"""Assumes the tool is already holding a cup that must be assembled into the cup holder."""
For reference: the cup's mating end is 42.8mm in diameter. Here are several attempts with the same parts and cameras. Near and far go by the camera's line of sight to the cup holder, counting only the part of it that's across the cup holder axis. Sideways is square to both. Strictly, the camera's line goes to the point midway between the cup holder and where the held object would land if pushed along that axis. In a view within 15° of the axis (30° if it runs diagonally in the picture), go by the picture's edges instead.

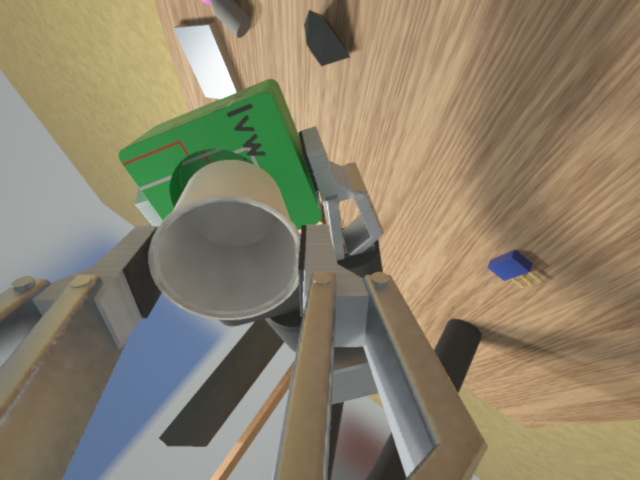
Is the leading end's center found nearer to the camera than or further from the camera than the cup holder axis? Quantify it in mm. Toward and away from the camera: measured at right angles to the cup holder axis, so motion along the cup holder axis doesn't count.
Nearer, 5.2 mm
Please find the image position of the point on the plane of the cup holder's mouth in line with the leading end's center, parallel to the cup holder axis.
(238, 194)

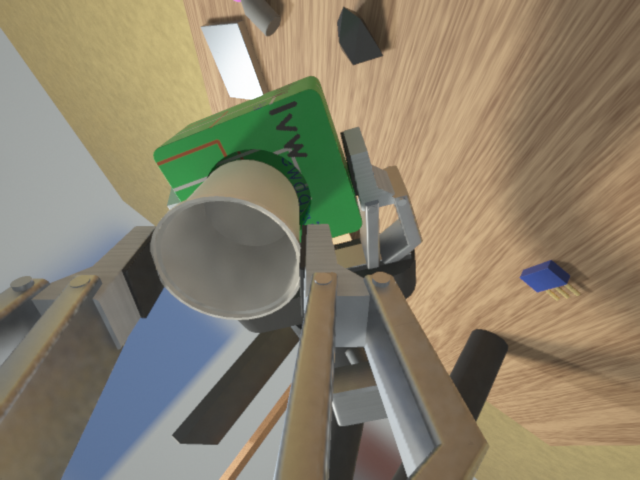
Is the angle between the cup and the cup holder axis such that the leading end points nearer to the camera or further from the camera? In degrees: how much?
0°
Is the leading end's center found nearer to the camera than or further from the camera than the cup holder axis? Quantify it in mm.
Further, 2.5 mm
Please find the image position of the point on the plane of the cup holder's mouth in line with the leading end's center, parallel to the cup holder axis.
(251, 204)

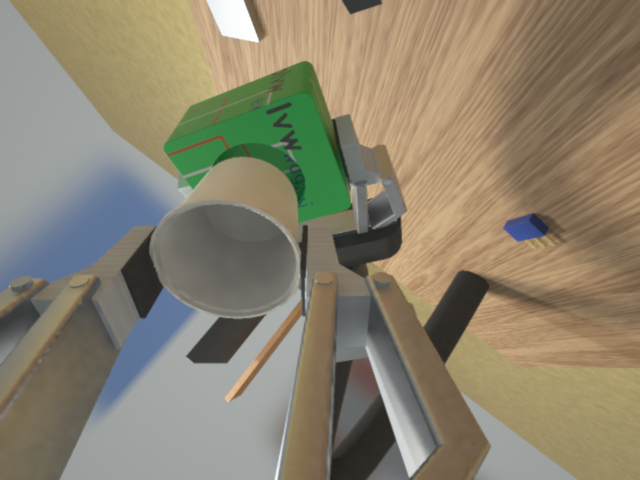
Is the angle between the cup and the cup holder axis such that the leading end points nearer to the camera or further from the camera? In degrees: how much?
Further, 9°
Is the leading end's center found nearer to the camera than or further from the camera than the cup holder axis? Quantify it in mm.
Nearer, 6.5 mm
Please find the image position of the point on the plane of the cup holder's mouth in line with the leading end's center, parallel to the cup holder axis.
(255, 174)

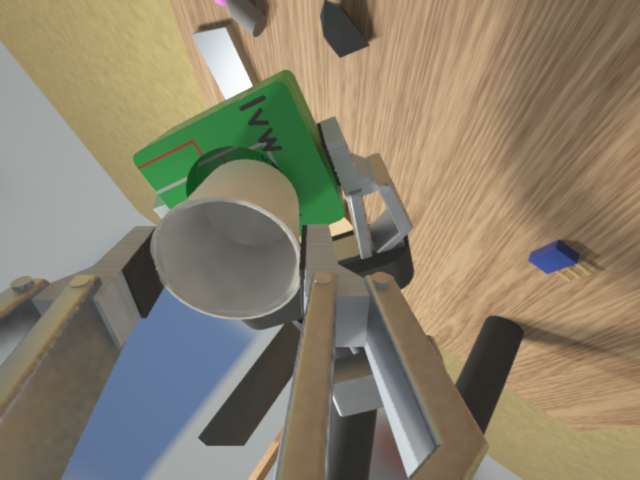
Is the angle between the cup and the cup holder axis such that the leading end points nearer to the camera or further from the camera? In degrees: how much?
0°
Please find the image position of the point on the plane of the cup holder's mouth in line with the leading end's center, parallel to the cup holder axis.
(252, 201)

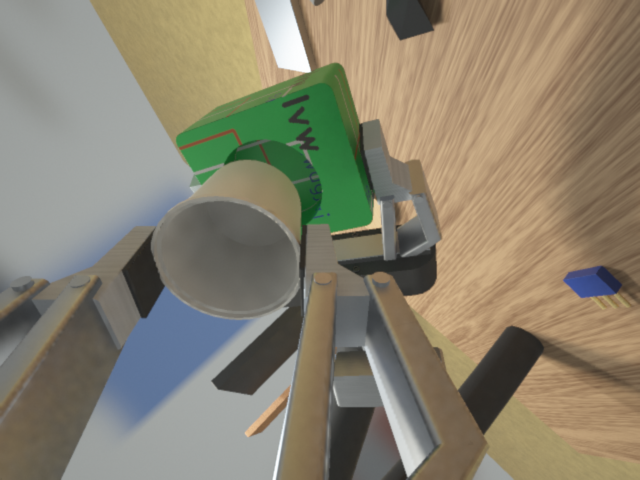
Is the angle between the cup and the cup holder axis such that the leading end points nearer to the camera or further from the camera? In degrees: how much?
Further, 9°
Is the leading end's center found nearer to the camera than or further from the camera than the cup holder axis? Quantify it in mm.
Further, 5.7 mm
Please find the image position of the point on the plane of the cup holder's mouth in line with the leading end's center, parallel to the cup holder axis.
(260, 194)
